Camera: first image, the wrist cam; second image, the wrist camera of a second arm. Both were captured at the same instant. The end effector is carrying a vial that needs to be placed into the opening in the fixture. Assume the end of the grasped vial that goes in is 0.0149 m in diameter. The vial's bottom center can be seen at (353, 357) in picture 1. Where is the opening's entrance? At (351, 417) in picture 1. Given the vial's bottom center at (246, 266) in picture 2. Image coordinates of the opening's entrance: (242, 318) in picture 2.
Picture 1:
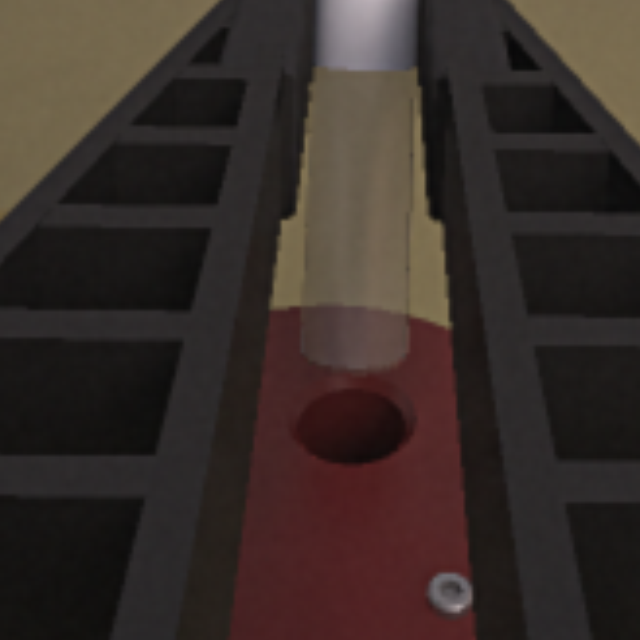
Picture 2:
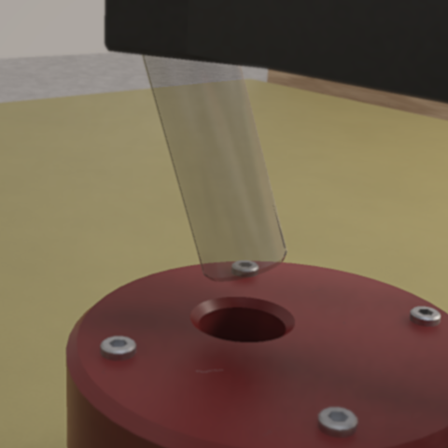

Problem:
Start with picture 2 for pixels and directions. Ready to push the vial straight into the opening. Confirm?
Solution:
Not yet. Tilt the vial's top 18° right and 6° towards the camera, pivoting on its bottom. Then slide it straight in.
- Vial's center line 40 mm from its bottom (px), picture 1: (364, 66)
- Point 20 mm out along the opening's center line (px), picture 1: (354, 292)
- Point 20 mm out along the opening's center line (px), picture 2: (250, 209)
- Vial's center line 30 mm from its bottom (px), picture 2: (200, 94)
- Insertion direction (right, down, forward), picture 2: [-0.07, 0.94, 0.34]
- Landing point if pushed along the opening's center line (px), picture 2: (242, 318)
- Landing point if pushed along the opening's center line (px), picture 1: (352, 416)
